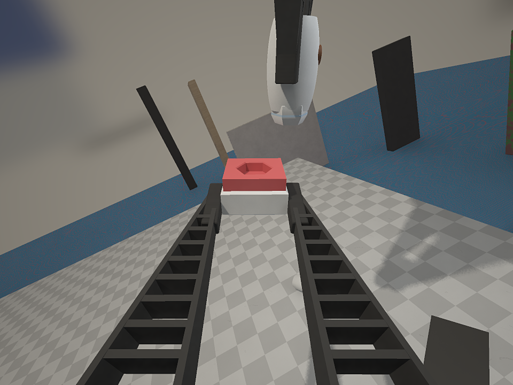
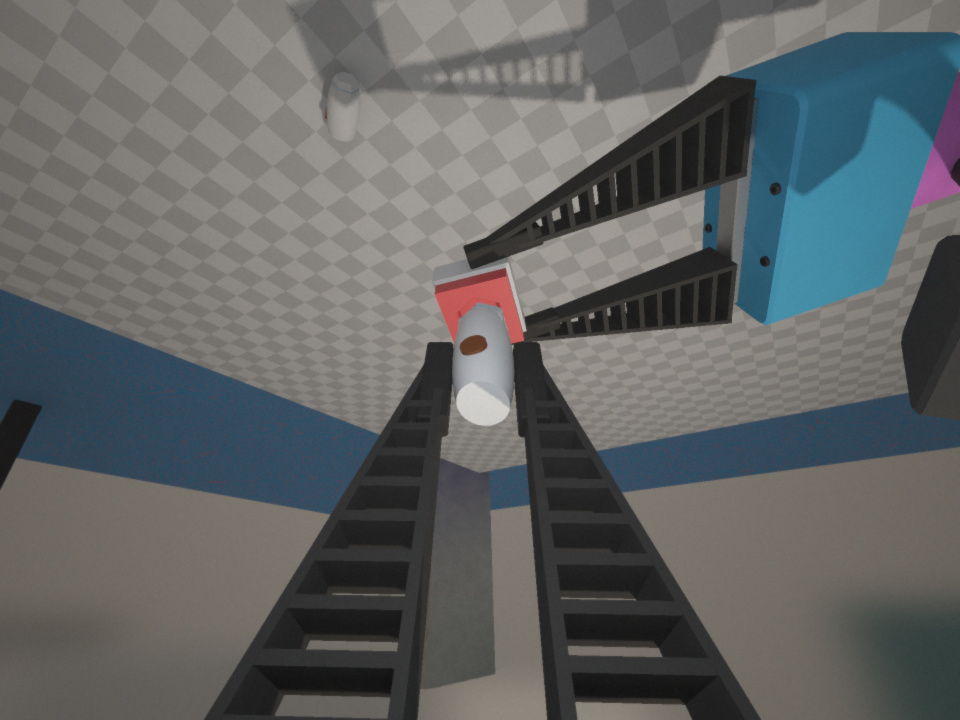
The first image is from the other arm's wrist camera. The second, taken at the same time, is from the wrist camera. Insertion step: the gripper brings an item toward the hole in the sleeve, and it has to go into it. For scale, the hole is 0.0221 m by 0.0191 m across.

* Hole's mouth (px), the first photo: (254, 167)
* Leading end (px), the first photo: (288, 122)
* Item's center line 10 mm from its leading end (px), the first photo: (289, 102)
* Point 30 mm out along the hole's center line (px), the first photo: (253, 117)
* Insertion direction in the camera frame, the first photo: [0.01, 0.88, 0.48]
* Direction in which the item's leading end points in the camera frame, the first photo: [0.01, 0.88, 0.47]
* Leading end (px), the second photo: (483, 318)
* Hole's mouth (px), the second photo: (481, 318)
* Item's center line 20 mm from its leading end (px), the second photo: (483, 351)
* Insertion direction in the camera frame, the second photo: [0.02, -0.64, 0.77]
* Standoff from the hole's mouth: 28 mm
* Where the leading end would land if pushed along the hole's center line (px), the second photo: (483, 280)
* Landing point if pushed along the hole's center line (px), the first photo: (285, 171)
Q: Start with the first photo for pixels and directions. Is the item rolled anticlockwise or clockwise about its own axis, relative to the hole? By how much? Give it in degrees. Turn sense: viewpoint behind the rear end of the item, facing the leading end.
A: 0°
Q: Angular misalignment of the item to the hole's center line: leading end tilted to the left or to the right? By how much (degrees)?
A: 0°
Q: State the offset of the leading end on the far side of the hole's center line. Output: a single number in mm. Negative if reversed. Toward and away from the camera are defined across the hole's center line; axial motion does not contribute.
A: -5
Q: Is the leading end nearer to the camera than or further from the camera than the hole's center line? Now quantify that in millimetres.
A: 5 mm nearer
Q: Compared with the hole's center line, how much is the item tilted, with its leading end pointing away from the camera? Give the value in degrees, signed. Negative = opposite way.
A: 0
